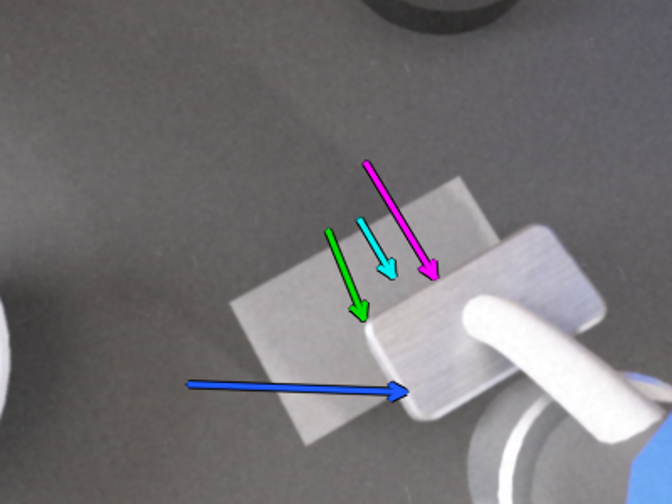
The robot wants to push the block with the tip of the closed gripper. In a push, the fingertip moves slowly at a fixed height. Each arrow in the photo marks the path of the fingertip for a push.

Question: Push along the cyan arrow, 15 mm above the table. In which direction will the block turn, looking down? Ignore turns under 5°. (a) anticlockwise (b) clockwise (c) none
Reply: b
